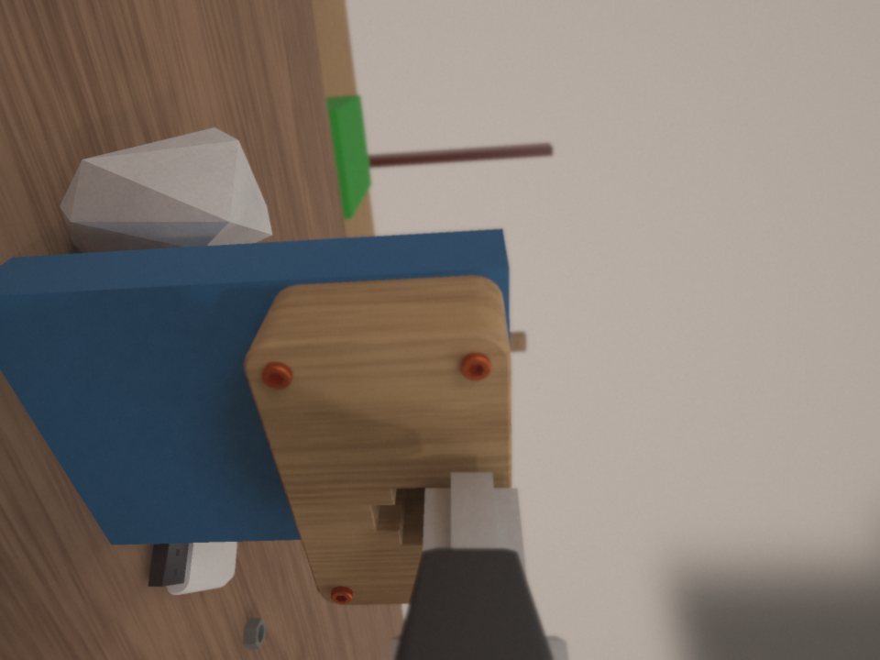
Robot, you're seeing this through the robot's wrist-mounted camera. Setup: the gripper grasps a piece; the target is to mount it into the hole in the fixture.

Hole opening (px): (416, 517)
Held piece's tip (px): (471, 499)
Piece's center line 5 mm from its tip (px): (471, 525)
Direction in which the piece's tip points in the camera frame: [0.01, -0.65, 0.76]
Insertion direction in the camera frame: [0.02, -0.56, 0.83]
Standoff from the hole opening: 3.3 mm
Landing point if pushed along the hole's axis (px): (470, 484)
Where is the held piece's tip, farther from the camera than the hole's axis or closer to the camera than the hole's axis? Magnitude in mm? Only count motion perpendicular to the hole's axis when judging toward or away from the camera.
Closer, 9.7 mm
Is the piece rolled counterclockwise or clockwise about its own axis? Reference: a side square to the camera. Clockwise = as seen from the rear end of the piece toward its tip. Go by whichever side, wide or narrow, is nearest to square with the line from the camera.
Clockwise
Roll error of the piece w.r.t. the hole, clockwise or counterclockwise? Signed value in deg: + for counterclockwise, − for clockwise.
-3
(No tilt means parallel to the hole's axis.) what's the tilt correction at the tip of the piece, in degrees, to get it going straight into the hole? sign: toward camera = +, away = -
-7°
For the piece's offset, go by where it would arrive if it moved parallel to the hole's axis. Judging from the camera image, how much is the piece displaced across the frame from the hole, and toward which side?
9.9 mm toward the right
